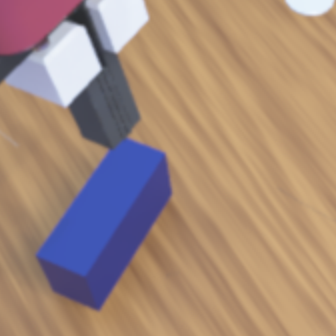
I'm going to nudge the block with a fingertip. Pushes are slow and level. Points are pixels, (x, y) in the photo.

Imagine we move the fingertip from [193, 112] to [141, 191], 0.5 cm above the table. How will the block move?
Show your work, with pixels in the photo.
In the photo, it goes mostly down.
The center of mass is at [109, 222]. Projected to the push's height, it's at [113, 235].
The push's line passes through the center of mass.
Pushing down, through the center of mass, slides it with almost no turn.
Answer: It slides along with almost no turn.
